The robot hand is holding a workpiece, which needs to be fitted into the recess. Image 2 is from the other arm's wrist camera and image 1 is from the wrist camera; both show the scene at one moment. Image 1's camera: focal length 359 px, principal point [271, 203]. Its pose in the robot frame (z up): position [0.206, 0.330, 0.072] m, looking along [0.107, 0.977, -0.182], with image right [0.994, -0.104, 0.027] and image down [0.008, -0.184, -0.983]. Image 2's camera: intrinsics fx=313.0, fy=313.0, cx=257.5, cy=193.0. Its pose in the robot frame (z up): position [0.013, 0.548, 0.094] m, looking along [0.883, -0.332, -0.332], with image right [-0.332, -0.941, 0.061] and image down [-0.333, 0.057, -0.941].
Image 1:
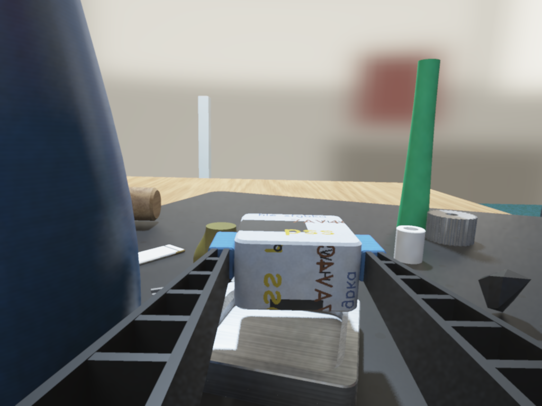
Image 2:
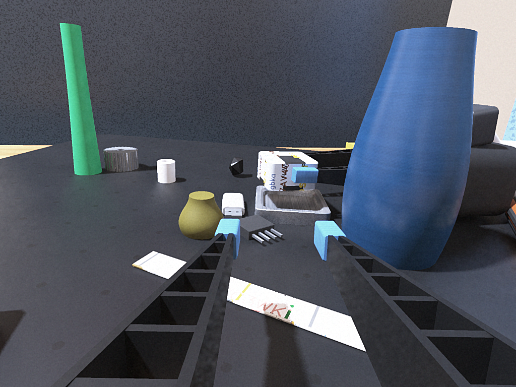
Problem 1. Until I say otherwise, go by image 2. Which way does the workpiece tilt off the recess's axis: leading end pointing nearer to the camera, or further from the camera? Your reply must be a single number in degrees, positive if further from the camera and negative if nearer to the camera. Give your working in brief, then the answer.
If it were straight, the workpiece would be seen about 73° from end-on
It's seen about 73° from end-on
Its top leans 73 - 73 = 0°
Answer: 0
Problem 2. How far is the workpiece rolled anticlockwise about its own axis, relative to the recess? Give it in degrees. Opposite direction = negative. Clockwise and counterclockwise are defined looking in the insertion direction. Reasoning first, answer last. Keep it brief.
Across its leading end, its midline runs from [262, 183] to [306, 182]
Matched to the recess, that would run from [262, 181] to [307, 184]
So it's rolled about 15° anticlockwise
Answer: 15
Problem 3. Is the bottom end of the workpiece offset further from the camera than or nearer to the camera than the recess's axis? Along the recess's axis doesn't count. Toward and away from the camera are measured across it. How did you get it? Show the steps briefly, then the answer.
Image 2: leading end at [284, 183], recess at [290, 198]
Image 1: leading end at [292, 286], recess at [277, 320]
Let g be the gap along the axis, d the offset away from image 2's camera, and s the offset to the right in image 2
s ≈ -5.6 mm
In image 2 it looks 11.2 mm out along the axis: 0.94 g + 0.34 d = 11.2
In image 1 it looks 4.9 mm across the axis (right is positive): 0.95 d - 0.32 s = 4.9
Solving: g = 10.7 mm, d = 3.3 mm
Answer: Further
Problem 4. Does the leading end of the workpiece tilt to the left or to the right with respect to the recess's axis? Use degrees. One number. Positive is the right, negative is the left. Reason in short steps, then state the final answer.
Leading end at [284, 183]
20 mm back along its center line: [287, 158]
If it were straight, that would be at [287, 158]
The difference has a component of 0.0 px to the right
At about 1.3 px/mm, that's 0.0 / 1.3 = 0.0 mm
Its top leans asin(0.0 / 20) = 0° that way
Answer: 0
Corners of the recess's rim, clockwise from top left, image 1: [238, 287], [344, 301], [335, 370], [190, 344]
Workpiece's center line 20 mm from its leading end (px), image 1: [294, 230]
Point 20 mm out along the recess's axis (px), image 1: [278, 264]
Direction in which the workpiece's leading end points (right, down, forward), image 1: [-0.03, 0.98, 0.18]
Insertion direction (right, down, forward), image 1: [-0.03, 0.98, 0.18]
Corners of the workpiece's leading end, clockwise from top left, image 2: [257, 176], [298, 176], [314, 190], [269, 191]
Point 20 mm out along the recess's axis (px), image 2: [292, 173]
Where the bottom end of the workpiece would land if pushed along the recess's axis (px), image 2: [283, 195]
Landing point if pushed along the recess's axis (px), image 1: [291, 314]
